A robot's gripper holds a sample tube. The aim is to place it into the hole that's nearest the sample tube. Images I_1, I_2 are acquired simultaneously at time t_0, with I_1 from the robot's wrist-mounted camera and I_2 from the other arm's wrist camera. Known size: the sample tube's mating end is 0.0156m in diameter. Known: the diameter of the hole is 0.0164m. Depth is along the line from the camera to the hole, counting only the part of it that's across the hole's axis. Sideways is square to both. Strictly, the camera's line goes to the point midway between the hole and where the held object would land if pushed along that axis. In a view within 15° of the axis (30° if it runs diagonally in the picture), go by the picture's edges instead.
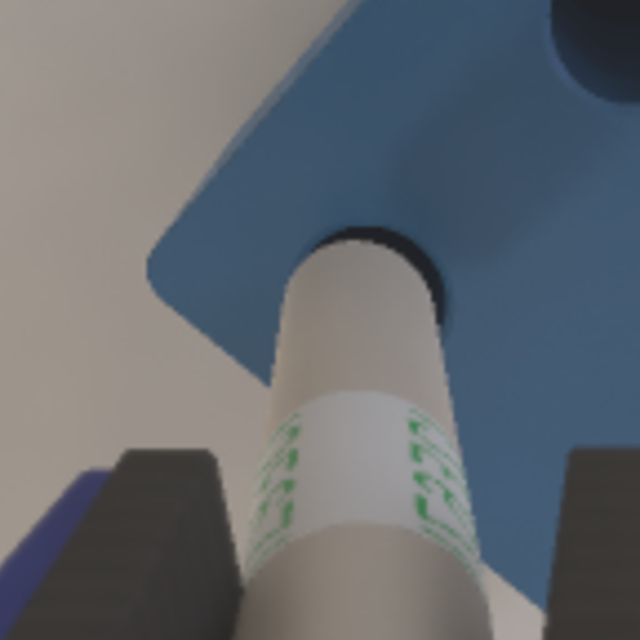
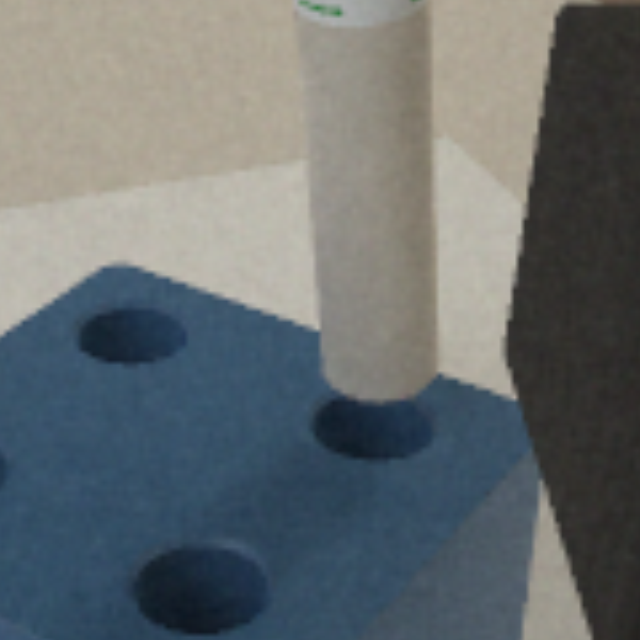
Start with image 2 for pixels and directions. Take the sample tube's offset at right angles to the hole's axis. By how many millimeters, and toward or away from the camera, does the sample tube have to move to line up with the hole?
2 mm away from the camera.
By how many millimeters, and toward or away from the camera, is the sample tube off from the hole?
2 mm toward the camera.
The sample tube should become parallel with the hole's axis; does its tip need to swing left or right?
Left
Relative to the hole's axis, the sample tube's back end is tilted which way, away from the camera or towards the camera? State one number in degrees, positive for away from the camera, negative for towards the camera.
-7
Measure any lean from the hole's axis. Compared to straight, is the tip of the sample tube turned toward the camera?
No
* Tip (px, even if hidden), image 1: x=359, y=313
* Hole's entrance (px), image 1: x=372, y=301
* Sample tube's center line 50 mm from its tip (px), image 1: x=362, y=467
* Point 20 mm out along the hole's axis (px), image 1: x=352, y=365
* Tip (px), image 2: x=380, y=369
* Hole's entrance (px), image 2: x=372, y=421
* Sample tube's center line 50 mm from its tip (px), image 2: x=363, y=35
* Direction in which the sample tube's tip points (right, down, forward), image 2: [0.12, 0.79, 0.60]
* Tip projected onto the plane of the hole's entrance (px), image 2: x=377, y=428
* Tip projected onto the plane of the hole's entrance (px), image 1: x=369, y=284
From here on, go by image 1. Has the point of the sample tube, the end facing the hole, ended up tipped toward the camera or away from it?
Away from it
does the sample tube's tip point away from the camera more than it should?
yes
